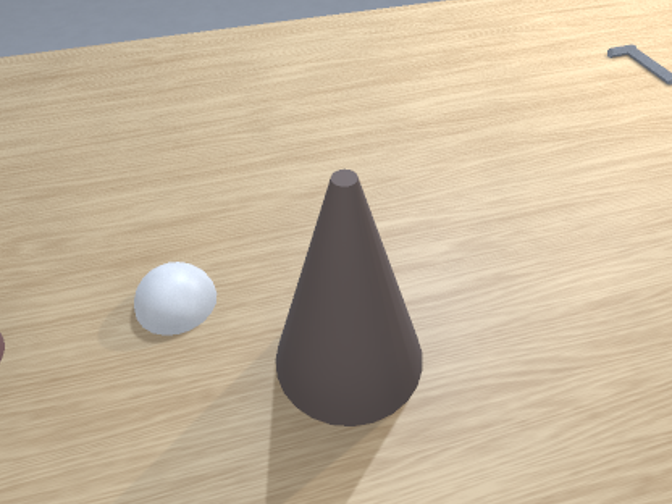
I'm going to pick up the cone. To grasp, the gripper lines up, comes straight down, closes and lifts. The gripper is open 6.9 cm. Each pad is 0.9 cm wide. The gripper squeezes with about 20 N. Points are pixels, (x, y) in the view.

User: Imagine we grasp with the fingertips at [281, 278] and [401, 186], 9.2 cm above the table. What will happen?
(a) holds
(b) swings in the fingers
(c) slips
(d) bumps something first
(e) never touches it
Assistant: a
